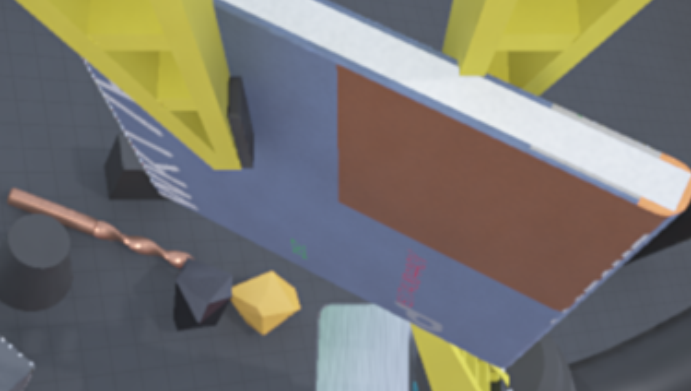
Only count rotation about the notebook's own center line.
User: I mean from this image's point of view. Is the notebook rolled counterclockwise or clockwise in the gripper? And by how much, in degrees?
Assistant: Clockwise, 29°

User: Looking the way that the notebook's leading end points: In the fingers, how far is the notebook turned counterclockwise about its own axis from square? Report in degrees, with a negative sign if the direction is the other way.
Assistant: -29

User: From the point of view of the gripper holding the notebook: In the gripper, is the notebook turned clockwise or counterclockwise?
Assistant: Clockwise

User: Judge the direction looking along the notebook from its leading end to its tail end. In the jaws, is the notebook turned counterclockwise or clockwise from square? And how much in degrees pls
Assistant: Counterclockwise, 29°
